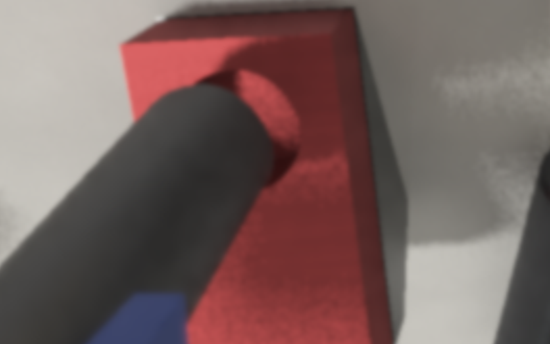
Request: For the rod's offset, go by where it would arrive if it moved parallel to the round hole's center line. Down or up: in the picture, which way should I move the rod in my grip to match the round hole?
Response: down

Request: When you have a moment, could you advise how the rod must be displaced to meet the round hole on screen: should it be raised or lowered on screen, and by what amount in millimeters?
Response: Lowered, 2.9 mm

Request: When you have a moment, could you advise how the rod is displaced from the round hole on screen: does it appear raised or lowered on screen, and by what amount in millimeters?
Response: Raised, 2.9 mm

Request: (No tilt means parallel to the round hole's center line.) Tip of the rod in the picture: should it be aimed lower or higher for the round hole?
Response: lower

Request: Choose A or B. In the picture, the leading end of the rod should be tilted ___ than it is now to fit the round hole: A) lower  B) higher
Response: A

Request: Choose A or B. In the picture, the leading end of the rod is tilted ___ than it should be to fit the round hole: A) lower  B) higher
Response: B
